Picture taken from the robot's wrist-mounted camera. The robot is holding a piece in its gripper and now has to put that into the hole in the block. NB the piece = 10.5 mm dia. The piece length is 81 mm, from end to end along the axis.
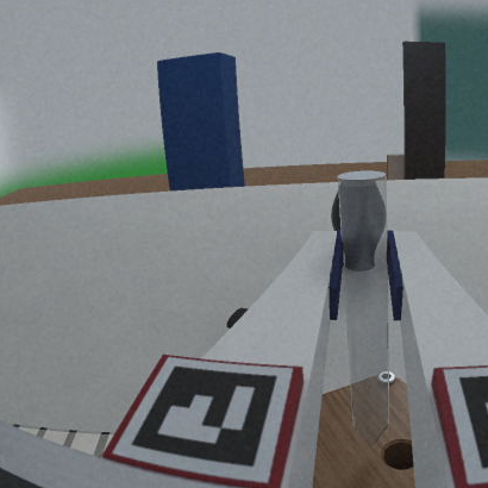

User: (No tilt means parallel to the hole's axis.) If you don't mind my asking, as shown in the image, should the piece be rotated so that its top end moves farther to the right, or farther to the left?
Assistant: Its top end should move 2° farther to the right.

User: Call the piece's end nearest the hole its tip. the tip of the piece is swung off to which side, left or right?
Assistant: right

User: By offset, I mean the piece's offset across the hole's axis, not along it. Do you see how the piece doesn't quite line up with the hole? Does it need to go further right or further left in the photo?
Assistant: It needs to go further right.

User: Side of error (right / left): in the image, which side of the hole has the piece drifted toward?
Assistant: Left

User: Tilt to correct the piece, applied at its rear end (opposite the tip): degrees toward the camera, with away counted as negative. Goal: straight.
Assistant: 2°

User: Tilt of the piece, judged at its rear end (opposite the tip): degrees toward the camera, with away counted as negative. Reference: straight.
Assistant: -2°
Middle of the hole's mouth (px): (401,454)
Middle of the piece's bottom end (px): (371,442)
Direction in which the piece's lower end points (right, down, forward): [0.06, 0.96, 0.29]
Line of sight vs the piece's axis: 42 degrees
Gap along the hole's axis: 6 mm
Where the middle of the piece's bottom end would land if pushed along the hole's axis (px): (371,454)
